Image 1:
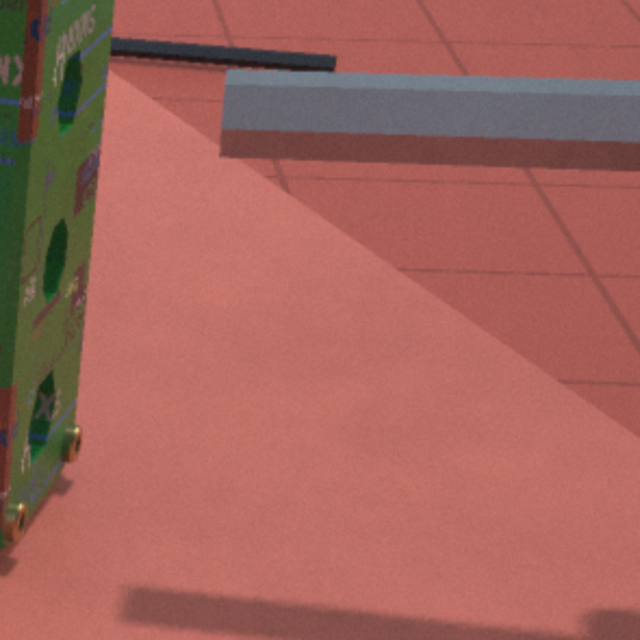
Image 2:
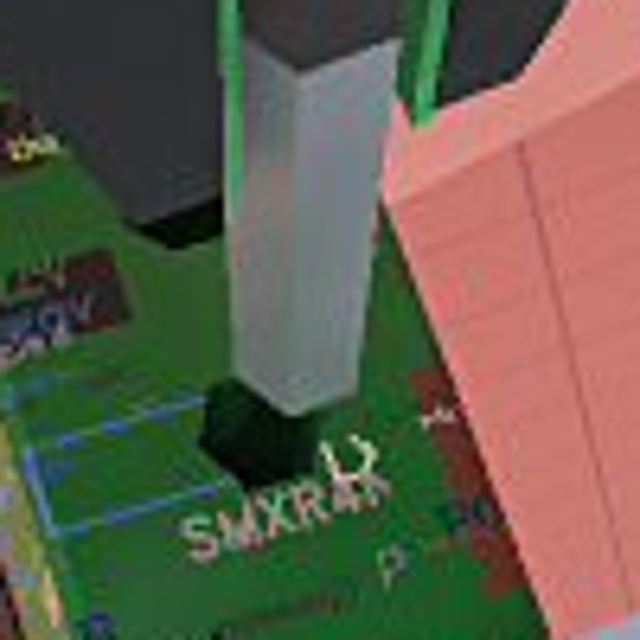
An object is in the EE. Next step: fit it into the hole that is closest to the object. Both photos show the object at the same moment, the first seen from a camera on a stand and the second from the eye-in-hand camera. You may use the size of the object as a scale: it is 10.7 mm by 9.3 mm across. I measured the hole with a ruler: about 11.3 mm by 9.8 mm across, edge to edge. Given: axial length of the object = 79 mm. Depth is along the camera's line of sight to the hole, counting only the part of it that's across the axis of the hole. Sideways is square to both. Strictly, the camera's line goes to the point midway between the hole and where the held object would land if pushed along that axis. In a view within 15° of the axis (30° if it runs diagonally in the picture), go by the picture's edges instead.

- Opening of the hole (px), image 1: (70, 93)
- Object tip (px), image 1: (223, 113)
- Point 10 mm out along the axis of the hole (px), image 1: (147, 102)
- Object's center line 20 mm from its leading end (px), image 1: (389, 118)
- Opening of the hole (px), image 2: (261, 428)
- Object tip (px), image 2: (299, 349)
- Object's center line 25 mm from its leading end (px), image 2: (302, 263)
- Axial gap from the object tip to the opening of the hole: 20 mm
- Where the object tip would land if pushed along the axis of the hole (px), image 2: (260, 426)
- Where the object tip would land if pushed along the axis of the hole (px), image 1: (70, 93)
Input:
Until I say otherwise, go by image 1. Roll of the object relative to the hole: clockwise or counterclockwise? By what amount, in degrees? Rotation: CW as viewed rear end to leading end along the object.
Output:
3.1° counterclockwise
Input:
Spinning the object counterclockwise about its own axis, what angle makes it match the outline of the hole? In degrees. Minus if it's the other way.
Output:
-3.1
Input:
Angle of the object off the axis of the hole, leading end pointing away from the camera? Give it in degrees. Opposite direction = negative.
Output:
-9.4
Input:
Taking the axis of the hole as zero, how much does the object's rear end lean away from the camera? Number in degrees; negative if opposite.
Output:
+9.4
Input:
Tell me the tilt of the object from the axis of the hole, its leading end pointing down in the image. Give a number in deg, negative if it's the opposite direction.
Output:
+5.4
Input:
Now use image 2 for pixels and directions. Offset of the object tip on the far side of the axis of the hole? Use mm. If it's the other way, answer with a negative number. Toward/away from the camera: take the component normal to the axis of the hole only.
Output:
0
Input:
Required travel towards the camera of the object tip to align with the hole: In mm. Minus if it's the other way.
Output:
0
